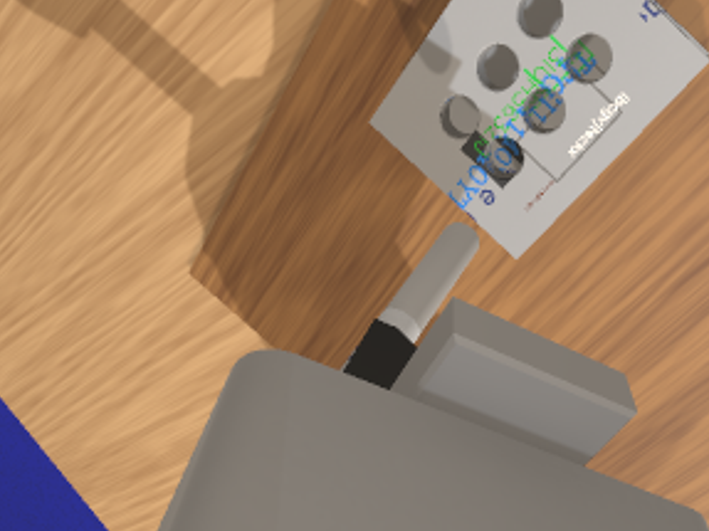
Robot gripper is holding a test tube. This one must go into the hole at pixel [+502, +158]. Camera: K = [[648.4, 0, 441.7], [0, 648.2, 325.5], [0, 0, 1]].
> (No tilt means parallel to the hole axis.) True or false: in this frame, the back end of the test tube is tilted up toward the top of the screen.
False
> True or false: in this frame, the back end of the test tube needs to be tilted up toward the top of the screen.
True
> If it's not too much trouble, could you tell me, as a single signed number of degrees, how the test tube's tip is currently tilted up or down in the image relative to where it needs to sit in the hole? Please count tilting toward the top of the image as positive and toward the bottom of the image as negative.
+25°
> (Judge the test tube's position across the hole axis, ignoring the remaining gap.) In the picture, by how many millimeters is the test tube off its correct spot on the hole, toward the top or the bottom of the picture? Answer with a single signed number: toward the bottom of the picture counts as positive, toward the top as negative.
+12.5 mm
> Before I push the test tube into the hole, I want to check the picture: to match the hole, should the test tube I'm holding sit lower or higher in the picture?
higher
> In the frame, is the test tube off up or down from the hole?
down
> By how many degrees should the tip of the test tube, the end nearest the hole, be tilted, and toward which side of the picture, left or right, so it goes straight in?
11° to the left
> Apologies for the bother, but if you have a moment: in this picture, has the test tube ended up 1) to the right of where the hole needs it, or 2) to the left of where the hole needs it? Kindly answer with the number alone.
2
